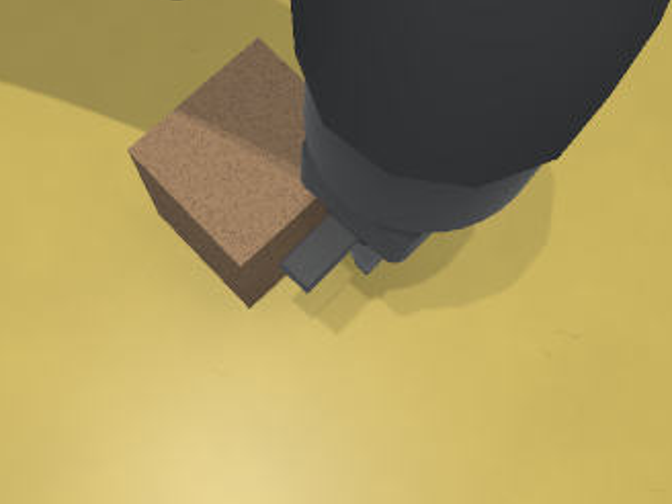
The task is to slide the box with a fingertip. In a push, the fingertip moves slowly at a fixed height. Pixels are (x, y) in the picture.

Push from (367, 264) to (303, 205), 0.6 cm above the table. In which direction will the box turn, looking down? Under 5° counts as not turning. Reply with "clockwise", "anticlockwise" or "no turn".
anticlockwise
